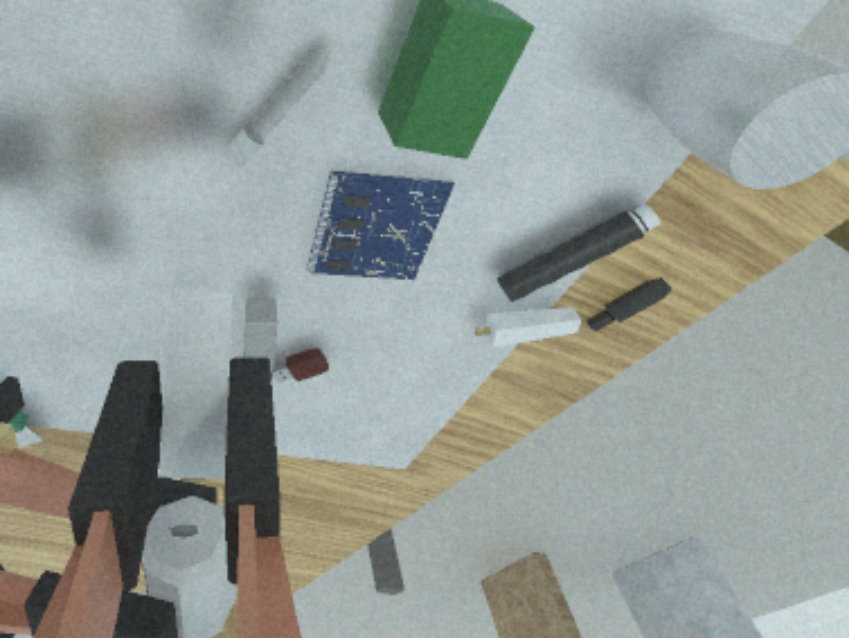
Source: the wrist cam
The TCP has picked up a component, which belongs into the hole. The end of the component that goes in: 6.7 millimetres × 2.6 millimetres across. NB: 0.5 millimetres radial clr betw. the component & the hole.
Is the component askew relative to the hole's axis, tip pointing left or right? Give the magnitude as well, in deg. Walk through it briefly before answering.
Tip at (193, 478)
50 mm back along its center line: (201, 316)
If it were straight, that would be at (179, 309)
The difference has a component of 20.6 px right
At about 4.77 px/mm, that's 20.6 / 4.77 = 4.3 mm
Its tail end leans asin(4.3 / 50) = 5° that way, so its tip points left
Answer: Left, 5°
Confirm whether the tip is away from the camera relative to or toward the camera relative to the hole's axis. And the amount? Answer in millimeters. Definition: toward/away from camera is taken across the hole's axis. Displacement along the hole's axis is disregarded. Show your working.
Tip at (193, 478), hole at (183, 530)
Gap along the axis ≈ 19.3 mm
Pushed straight in, it lands at (197, 531)
Its miss has a component of 3.3 px toward the camera
Scale that way ≈ 3.52 px/mm
Offset = 3.3 / 3.52 = 0.9 mm
Answer: Toward, 0.9 mm
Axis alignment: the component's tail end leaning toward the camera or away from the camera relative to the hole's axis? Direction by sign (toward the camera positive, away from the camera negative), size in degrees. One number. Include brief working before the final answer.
If it were straight, the component would be seen about 41° from end-on
It's seen about 37° from end-on
Its tail end leans 41 - 37 = 4° toward the camera, so its tip points away from the camera
Answer: 4
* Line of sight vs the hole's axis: 36°
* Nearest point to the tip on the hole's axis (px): (178, 477)
